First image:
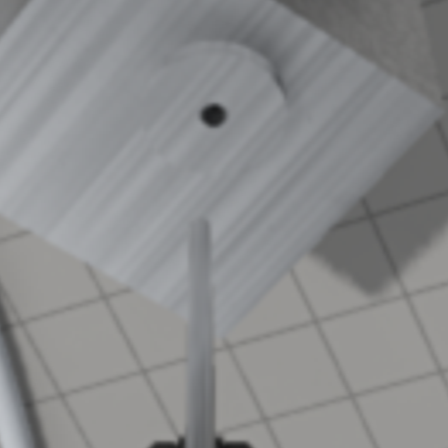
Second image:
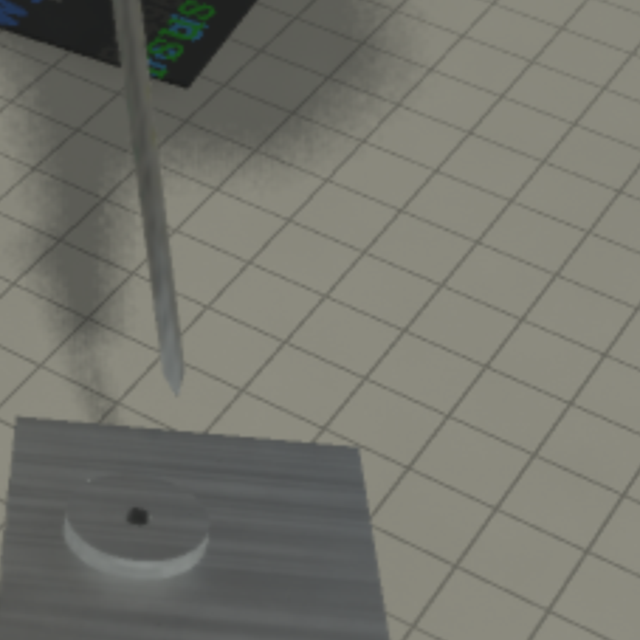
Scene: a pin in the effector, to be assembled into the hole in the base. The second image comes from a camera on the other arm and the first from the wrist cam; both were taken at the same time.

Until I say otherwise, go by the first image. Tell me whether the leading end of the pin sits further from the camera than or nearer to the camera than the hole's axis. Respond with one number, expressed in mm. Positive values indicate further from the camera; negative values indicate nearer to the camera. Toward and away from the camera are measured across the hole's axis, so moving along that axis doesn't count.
1.1
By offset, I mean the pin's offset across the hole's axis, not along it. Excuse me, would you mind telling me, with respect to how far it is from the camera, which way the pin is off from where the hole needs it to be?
Too far from the camera
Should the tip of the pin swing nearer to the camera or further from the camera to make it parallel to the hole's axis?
nearer
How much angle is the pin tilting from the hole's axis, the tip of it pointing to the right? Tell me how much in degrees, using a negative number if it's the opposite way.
0
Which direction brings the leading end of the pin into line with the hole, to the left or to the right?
right
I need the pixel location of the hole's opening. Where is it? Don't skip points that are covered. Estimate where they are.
(214, 115)
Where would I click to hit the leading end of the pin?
(200, 216)
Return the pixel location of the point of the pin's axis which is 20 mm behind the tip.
(200, 292)
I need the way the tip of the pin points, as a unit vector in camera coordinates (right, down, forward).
[0.00, -0.20, 0.98]
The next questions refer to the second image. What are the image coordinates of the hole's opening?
(137, 516)
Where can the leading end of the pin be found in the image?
(177, 395)
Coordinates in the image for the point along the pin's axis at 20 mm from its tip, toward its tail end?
(157, 244)
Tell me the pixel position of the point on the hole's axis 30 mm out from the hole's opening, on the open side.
(179, 278)
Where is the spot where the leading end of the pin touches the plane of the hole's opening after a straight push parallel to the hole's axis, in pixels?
(153, 521)
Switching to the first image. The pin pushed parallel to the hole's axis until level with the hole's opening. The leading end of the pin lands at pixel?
(200, 123)
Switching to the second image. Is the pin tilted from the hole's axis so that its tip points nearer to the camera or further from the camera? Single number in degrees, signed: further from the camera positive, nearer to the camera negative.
12
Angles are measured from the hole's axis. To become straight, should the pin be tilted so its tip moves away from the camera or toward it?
It should be tilted so its tip moves toward the camera.
